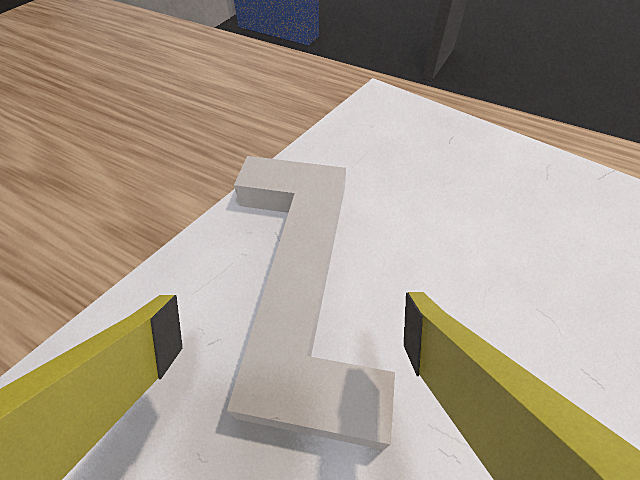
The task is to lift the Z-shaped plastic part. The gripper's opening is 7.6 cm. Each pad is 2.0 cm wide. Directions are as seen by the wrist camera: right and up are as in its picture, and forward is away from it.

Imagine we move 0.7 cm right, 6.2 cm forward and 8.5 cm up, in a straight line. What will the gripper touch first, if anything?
Nothing
